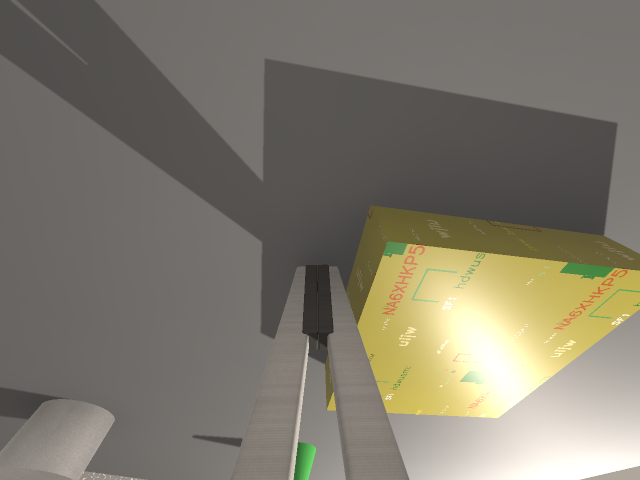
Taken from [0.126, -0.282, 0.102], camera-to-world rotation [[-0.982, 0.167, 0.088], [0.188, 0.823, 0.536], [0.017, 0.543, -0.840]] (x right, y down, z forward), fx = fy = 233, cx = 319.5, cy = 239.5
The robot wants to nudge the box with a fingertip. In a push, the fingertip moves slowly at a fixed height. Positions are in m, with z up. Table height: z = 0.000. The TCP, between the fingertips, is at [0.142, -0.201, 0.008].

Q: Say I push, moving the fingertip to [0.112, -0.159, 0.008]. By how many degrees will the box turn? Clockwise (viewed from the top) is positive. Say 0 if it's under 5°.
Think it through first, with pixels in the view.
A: The push goes from [317, 273] to [378, 316].
In the view, it goes mostly right.
The center of mass is at [447, 334]. Projected to the push's height, it's at [441, 322].
The push's line passes below the center of mass.
Pushing right, below the center of mass, turns it counterclockwise.
Answer: -9
